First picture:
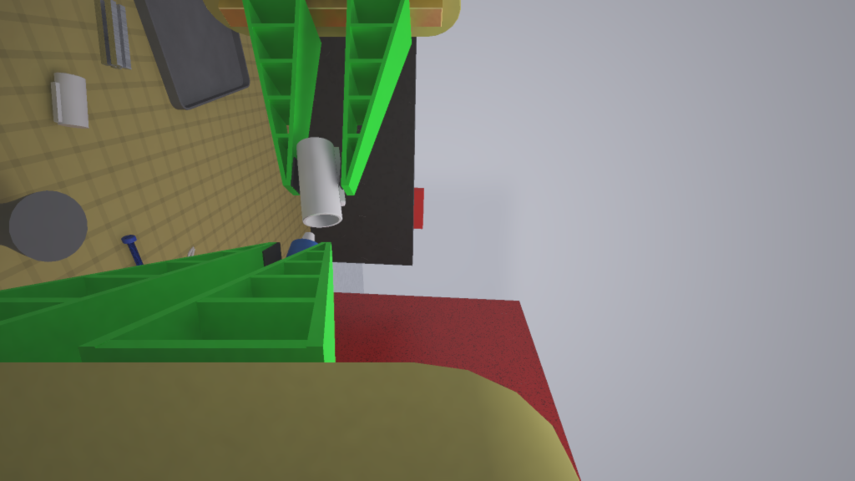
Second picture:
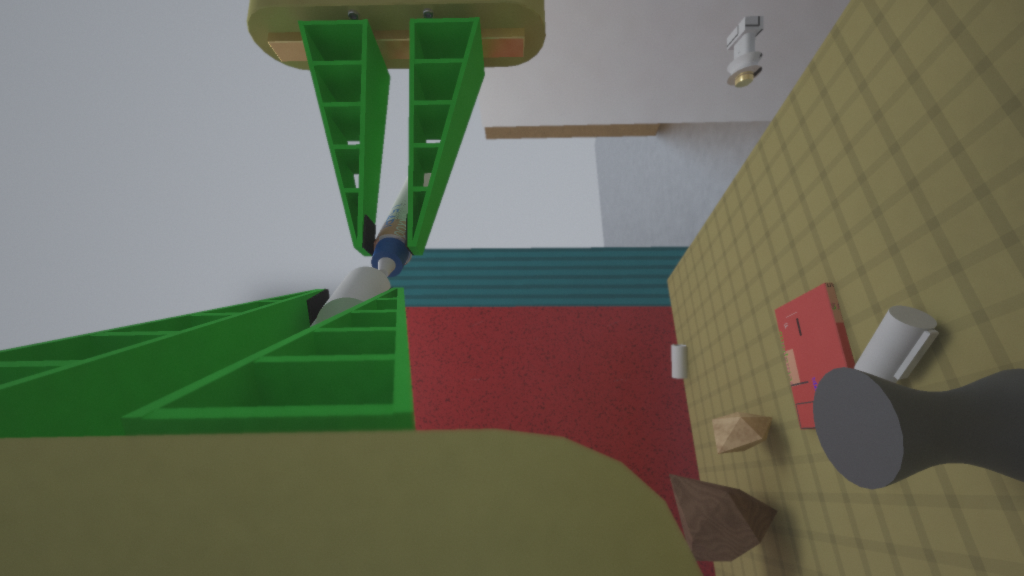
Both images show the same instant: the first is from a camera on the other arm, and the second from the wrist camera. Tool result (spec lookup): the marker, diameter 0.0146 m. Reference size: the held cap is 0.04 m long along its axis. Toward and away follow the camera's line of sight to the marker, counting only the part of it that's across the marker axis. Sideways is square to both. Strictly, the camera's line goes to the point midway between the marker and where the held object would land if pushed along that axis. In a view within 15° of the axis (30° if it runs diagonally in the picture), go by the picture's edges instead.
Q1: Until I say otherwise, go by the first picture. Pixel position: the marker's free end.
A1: (309, 234)
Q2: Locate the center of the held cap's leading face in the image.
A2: (322, 220)
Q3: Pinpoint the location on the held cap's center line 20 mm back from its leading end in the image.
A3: (318, 182)
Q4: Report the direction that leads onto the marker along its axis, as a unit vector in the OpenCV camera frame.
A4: [0.00, 0.81, -0.59]
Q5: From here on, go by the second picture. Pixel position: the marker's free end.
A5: (382, 273)
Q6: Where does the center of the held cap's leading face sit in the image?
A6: (367, 288)
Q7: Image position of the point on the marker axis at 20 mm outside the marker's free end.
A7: (370, 304)
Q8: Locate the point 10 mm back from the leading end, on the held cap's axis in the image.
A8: (363, 296)
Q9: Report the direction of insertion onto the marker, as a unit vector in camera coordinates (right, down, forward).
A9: [-0.01, -0.59, 0.81]
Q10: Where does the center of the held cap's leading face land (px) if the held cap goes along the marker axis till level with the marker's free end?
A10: (373, 275)
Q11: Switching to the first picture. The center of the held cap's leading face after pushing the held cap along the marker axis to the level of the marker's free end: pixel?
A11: (319, 236)
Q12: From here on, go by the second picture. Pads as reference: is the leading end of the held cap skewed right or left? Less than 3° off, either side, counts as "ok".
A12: left
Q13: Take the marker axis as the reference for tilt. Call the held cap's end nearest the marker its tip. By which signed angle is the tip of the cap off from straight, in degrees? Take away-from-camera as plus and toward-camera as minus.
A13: +22°
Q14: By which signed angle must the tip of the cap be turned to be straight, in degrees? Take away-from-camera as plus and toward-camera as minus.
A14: -22°
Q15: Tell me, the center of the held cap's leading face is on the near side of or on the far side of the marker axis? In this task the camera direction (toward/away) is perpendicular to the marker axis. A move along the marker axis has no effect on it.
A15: far side
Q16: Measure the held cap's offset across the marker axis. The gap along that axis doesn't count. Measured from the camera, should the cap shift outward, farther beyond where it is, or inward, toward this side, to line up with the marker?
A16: Inward
